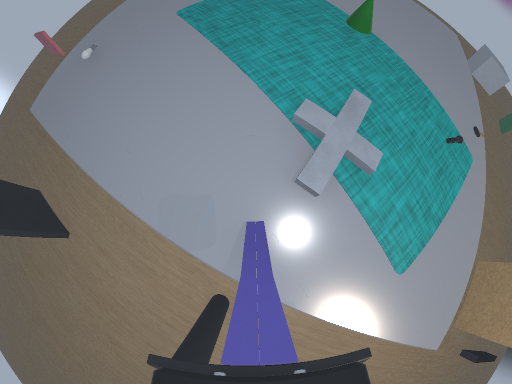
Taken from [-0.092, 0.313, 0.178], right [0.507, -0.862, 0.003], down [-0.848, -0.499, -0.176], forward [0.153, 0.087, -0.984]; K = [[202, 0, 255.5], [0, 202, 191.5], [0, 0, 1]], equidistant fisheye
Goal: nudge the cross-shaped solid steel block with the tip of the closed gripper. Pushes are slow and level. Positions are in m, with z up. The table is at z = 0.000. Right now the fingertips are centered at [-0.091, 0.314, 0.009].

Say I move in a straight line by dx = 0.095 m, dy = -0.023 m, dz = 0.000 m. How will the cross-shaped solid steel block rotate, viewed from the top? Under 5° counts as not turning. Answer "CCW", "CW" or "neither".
neither

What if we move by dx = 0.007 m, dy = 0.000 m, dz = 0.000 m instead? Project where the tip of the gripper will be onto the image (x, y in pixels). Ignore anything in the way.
[259, 218]

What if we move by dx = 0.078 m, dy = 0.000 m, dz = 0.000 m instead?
[298, 150]

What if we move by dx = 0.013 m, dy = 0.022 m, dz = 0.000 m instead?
[241, 199]

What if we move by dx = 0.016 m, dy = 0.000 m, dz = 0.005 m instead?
[265, 208]
